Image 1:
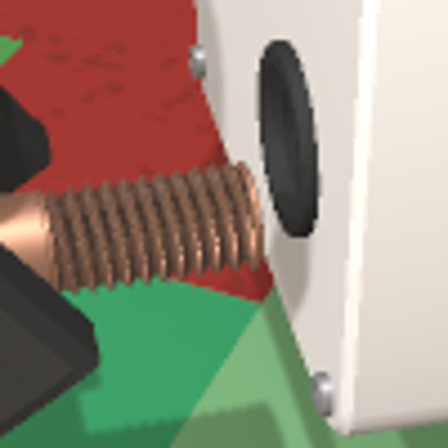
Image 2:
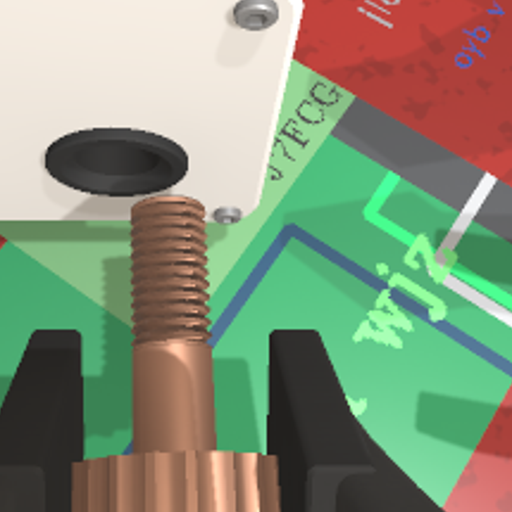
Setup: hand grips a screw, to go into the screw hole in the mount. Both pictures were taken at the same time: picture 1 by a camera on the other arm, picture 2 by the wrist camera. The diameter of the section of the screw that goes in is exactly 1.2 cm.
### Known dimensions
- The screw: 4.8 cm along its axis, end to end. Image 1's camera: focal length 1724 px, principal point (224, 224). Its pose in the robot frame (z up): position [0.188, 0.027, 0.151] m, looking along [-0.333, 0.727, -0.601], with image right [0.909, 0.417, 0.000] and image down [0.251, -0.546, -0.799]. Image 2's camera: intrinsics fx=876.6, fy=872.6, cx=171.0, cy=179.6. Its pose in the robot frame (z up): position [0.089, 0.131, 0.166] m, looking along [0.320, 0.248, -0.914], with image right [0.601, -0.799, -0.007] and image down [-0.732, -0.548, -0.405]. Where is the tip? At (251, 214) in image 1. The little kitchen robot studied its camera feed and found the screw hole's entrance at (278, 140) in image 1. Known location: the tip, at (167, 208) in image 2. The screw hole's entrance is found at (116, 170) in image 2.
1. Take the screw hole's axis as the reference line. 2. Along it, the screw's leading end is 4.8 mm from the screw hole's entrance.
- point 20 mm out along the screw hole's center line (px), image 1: (98, 161)
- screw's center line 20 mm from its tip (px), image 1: (66, 242)
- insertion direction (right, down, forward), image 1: [0.98, -0.12, 0.16]
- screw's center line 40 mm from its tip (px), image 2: (175, 479)
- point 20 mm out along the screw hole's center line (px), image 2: (112, 296)
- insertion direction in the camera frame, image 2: [0.01, -0.91, 0.40]
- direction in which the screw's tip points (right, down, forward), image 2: [-0.03, -0.92, 0.40]
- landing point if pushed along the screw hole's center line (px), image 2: (168, 180)
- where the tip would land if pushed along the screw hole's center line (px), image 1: (294, 208)
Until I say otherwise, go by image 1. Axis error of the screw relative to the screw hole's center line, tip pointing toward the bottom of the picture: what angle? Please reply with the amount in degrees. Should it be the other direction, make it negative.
-1
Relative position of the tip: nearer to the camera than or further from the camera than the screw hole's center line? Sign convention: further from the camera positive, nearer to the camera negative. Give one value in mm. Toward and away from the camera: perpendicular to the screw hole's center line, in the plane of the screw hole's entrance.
-4
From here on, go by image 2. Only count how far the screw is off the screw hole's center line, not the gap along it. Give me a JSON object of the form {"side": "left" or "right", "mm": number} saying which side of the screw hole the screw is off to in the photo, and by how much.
{"side": "right", "mm": 8}
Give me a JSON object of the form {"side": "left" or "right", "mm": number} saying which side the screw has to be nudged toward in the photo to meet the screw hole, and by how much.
{"side": "left", "mm": 8}
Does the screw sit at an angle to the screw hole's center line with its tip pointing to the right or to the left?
left
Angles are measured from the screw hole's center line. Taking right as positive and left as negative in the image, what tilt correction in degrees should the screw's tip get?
2°
